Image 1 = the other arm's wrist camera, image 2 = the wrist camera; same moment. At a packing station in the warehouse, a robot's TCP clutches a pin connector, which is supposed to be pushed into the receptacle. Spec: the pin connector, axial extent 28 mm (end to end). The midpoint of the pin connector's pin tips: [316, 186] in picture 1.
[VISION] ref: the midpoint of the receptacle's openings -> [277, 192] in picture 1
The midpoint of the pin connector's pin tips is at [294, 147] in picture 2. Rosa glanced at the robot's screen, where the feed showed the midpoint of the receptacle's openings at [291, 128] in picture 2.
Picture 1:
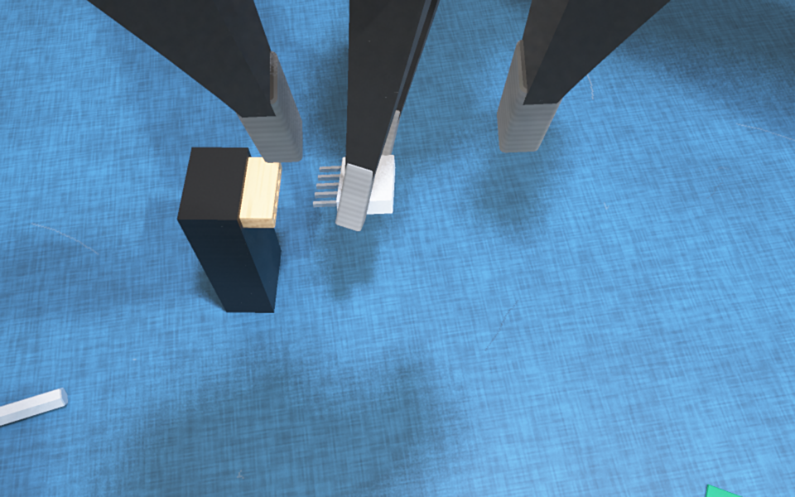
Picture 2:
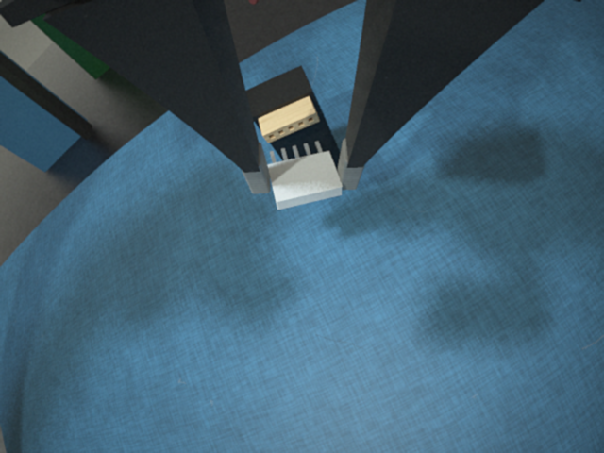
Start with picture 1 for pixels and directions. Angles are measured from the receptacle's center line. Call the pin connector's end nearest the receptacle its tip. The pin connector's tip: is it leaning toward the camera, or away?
away
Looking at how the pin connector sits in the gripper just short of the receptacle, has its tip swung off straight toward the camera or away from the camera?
Its tip has swung 3° away from the camera.
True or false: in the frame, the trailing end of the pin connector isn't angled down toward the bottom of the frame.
True
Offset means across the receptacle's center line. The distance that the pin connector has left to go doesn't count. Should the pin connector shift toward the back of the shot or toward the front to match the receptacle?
Toward the back
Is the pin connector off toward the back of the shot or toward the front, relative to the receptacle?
Toward the front
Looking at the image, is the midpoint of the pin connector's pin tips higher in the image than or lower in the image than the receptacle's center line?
Higher
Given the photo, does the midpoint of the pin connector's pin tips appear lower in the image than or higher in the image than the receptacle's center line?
Higher
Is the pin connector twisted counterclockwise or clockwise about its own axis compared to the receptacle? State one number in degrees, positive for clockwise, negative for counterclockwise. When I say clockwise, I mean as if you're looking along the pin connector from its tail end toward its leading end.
16
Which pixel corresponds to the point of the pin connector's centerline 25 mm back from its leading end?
[384, 183]
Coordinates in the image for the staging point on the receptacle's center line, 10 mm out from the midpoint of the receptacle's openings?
[303, 192]
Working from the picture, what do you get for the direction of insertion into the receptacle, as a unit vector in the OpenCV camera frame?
[-1.00, -0.01, 0.03]
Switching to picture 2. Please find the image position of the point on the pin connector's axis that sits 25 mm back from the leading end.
[307, 191]
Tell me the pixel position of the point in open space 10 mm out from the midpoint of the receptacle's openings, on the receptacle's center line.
[296, 143]
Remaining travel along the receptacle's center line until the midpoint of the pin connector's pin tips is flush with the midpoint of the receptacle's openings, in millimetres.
15 mm
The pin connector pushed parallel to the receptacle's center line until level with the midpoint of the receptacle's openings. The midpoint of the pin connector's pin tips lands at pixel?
[286, 123]
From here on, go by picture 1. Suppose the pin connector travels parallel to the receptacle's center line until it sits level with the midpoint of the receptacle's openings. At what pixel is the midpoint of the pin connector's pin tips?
[275, 186]
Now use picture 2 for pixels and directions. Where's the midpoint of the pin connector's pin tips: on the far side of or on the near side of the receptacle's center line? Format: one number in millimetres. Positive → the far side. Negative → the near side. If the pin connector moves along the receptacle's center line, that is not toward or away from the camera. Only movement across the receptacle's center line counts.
-4
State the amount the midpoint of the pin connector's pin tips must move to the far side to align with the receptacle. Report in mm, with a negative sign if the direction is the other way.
4
